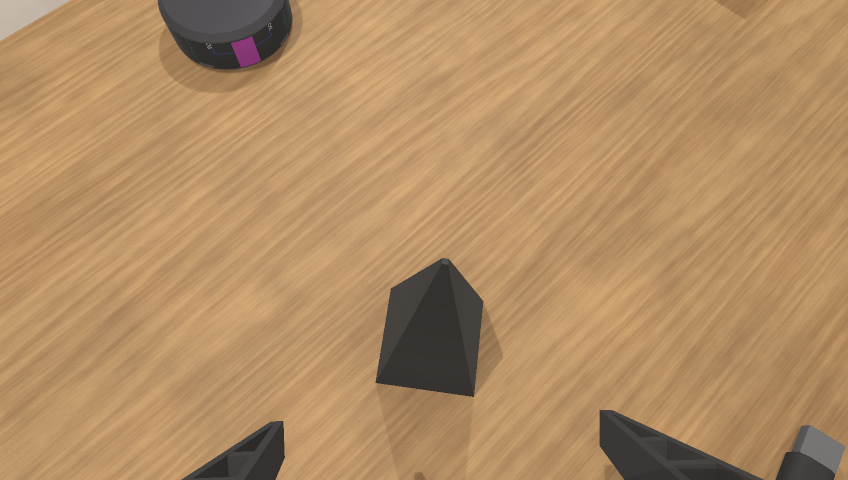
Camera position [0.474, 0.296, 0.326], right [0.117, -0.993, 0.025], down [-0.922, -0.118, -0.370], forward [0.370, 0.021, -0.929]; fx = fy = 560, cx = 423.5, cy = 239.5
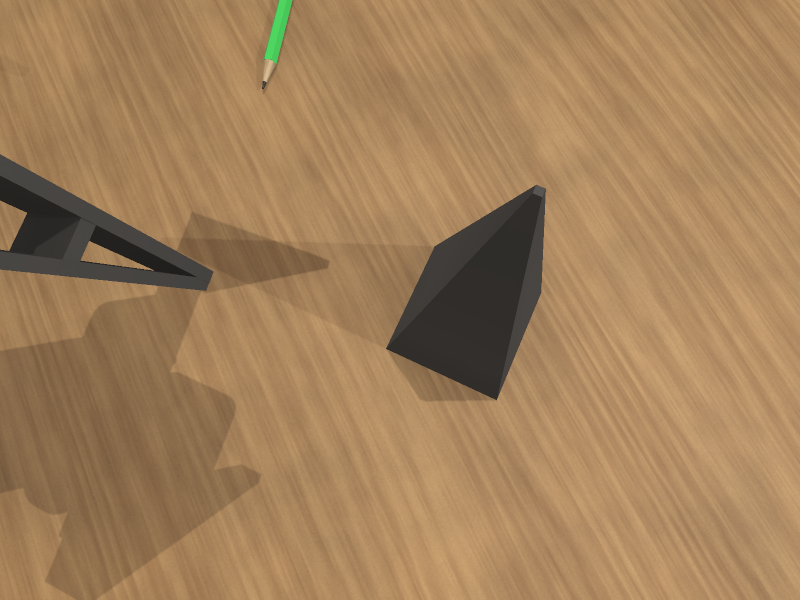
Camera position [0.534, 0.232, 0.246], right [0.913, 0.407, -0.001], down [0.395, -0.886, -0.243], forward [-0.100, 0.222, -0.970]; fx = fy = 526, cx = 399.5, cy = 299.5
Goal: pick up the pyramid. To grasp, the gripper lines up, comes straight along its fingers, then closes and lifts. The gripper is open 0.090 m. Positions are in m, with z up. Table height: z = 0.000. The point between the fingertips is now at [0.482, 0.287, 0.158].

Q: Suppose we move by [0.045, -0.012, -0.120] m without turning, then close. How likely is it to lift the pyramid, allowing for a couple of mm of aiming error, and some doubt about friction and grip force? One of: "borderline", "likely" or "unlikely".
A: likely

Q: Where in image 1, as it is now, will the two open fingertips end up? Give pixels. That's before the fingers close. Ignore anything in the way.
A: [373, 359] and [548, 353]

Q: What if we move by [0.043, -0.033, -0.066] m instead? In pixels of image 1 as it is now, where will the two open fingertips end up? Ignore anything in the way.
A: [416, 346] and [628, 340]

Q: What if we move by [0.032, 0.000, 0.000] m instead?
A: [306, 327] and [599, 319]

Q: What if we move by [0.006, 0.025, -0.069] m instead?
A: [260, 423] and [483, 415]

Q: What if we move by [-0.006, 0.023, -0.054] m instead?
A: [251, 453] and [493, 444]

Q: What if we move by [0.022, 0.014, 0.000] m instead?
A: [253, 356] and [554, 347]

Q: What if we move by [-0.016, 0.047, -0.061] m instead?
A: [185, 474] and [425, 466]
